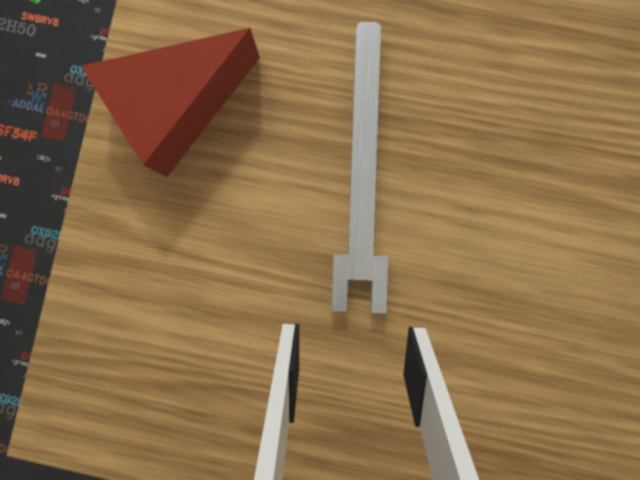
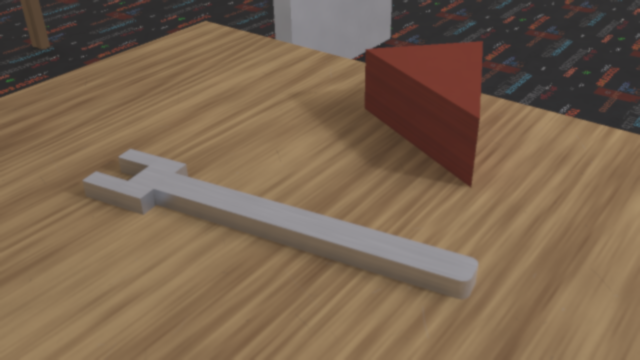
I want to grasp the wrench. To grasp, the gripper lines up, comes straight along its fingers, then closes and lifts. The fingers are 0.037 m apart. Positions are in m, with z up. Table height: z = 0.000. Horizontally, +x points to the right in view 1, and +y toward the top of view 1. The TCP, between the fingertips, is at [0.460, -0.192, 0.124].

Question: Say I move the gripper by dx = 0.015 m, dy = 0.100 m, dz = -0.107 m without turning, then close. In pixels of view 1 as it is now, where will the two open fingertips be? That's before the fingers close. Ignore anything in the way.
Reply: [335, 145] and [396, 146]

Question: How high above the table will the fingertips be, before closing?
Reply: 0.017 m

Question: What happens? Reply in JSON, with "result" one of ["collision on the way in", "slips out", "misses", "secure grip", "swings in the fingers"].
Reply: {"result": "misses"}

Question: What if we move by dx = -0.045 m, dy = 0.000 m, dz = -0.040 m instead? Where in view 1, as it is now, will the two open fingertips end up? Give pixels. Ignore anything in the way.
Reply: [202, 329] and [285, 331]

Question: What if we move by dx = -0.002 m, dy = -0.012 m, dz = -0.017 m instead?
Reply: [295, 371] and [391, 374]

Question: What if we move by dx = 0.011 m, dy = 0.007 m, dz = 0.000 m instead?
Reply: [330, 327] and [437, 331]

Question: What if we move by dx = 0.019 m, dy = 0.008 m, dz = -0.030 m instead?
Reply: [350, 314] and [439, 317]

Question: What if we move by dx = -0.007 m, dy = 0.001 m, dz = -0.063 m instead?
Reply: [293, 320] and [368, 323]

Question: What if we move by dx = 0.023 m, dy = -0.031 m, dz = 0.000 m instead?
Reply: [364, 439] and [472, 443]

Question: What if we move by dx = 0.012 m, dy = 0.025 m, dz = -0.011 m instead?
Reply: [334, 274] and [432, 276]

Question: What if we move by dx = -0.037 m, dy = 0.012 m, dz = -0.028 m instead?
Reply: [215, 305] and [304, 308]
